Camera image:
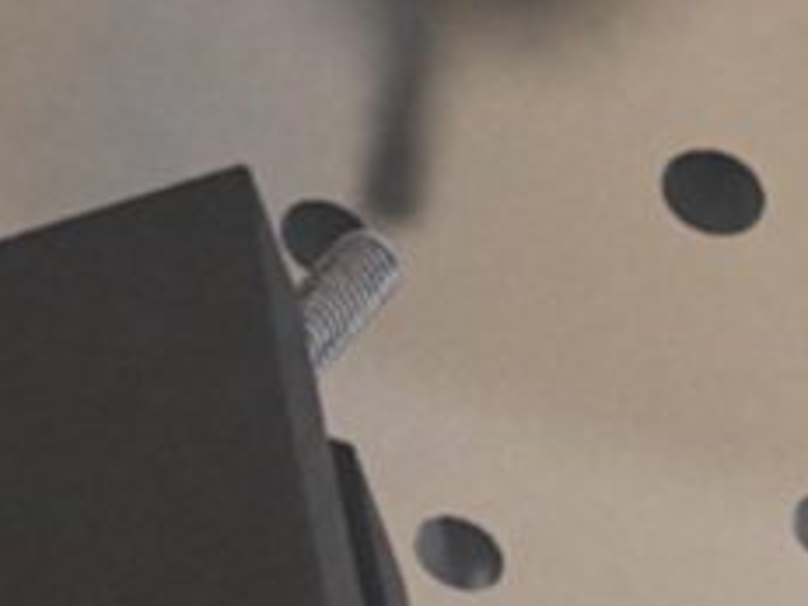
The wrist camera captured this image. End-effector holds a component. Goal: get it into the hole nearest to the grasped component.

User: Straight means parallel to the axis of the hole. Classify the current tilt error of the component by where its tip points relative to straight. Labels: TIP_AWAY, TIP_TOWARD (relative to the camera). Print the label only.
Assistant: TIP_AWAY
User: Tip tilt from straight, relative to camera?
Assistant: 14° away from the camera.
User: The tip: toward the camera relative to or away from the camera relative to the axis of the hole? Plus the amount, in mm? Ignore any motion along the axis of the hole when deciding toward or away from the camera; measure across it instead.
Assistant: 1.5 mm toward
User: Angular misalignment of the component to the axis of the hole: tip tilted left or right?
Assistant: right
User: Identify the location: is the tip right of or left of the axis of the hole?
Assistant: right
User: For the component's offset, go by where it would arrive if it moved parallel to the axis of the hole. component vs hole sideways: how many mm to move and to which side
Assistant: 2.1 mm, left
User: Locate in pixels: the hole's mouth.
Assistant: (325, 239)
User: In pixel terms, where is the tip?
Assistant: (369, 263)
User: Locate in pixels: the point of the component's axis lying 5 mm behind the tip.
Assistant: (325, 310)
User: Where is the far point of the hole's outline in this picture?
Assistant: (311, 274)
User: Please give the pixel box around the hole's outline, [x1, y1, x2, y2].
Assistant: [279, 198, 372, 280]
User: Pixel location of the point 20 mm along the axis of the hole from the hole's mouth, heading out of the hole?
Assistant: (173, 603)
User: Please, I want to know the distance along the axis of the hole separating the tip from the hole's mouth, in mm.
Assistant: 1.8
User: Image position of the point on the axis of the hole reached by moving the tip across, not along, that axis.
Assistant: (314, 266)
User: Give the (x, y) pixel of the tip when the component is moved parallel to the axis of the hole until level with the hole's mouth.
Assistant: (380, 236)
